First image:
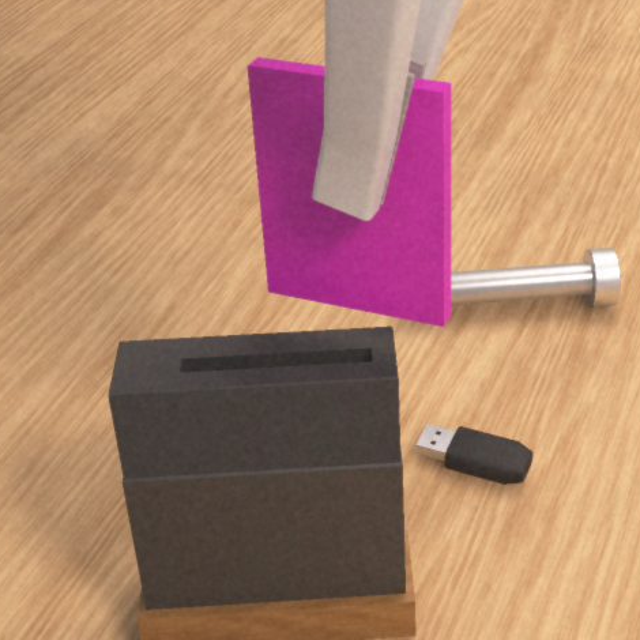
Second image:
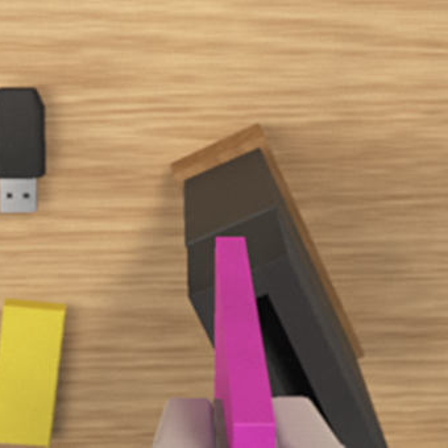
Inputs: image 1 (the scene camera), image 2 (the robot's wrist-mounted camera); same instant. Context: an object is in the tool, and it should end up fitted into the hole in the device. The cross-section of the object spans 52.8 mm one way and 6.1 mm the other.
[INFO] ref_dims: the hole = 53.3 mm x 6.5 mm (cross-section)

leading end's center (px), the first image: (358, 304)
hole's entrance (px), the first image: (276, 360)
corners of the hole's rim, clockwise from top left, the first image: (181, 358), (371, 348), (372, 361), (179, 372)
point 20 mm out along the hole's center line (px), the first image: (271, 300)
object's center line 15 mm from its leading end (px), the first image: (355, 258)
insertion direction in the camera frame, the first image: [0.02, 0.84, 0.55]
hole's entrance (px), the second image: (299, 392)
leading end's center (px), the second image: (228, 348)
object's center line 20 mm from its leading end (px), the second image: (233, 399)
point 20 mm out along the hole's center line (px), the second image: (311, 442)
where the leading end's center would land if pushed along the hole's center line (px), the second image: (226, 324)
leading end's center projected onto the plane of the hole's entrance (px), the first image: (359, 337)

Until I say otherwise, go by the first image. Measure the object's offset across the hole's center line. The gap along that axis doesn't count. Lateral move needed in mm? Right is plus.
-24 mm

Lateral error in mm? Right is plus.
24 mm

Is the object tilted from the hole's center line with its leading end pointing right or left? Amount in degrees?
0.0°

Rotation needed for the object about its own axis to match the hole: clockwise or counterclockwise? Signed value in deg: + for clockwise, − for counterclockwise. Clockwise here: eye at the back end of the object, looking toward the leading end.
-24.8

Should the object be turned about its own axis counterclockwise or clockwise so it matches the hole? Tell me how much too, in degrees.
counterclockwise, 24.8°

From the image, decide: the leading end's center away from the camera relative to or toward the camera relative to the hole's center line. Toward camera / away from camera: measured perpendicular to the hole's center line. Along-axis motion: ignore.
away
